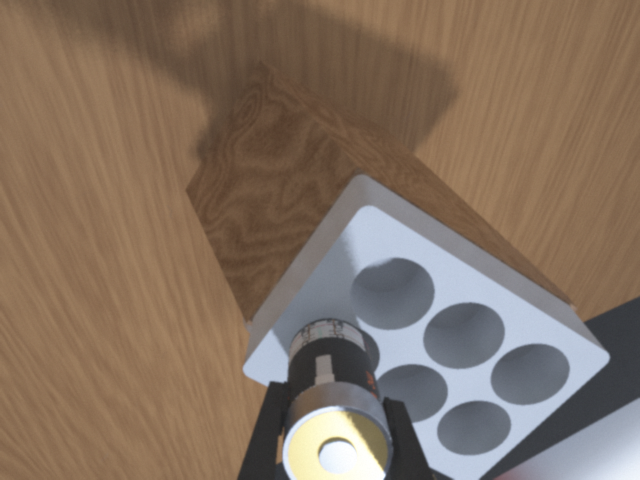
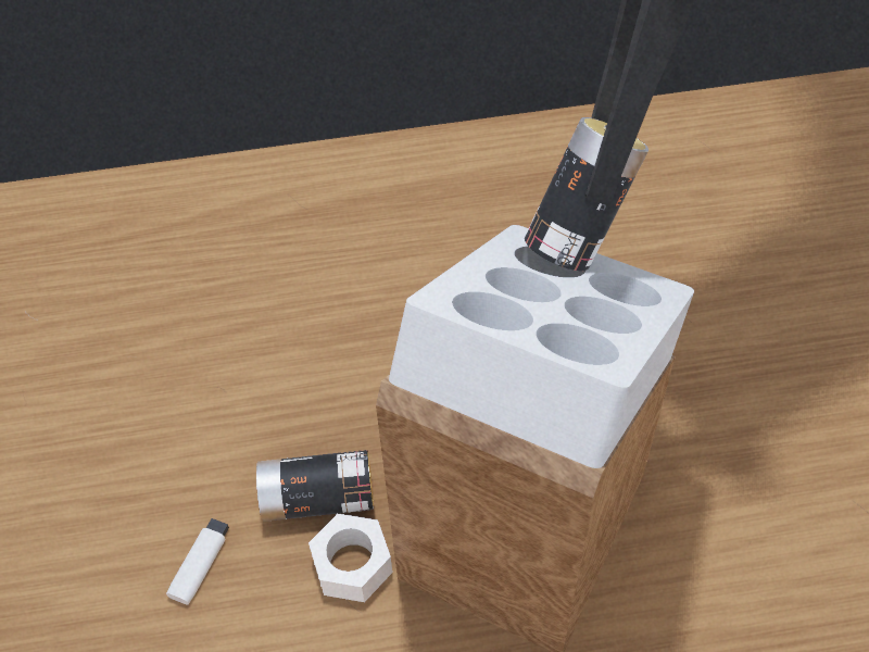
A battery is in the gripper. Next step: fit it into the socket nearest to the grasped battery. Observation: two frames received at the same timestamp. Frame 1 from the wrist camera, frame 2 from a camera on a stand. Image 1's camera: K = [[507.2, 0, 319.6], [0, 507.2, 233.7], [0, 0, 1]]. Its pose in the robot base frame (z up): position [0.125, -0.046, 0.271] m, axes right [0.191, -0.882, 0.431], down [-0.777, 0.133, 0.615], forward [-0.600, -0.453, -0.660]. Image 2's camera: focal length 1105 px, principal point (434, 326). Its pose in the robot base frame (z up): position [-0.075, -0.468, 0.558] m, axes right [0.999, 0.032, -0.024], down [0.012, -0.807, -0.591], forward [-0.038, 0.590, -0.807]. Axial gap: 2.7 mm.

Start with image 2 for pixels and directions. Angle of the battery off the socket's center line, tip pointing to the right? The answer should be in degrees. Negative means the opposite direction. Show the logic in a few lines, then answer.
Tip at (556, 252)
20 mm back along its center line: (575, 215)
If it were straight, that would be at (568, 213)
The difference has a component of 7.4 px to the right
At about 2.21 px/mm, that's 7.4 / 2.21 = 3.3 mm
Its back end leans asin(3.3 / 20) = 9° that way, so its tip points to the left
So: -9

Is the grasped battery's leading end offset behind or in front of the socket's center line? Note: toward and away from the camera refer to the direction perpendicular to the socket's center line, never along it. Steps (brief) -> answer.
Image 2: tip at (556, 252), socket at (549, 261)
Image 1: tip at (328, 354), socket at (340, 357)
Let g be the gap along the axis, d the offset away from image 2's camera, and s the offset to the right in image 2
s ≈ 1.9 mm
In image 2 it looks 4.6 mm out along the axis: 0.94 g + 0.35 d = 4.6
In image 1 it looks -4.6 mm across the axis (right is positive): -0.91 d + 0.41 s = -4.6
Solving: g = 2.7 mm, d = 5.9 mm
So: Behind
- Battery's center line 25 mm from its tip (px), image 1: (331, 388)
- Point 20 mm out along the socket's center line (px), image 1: (342, 391)
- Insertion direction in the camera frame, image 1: [0.00, -0.42, 0.91]
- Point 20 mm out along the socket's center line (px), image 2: (561, 221)
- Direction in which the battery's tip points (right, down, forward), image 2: [-0.38, 0.83, 0.40]
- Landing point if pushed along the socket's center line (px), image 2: (555, 258)
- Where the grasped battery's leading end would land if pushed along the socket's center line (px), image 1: (328, 350)
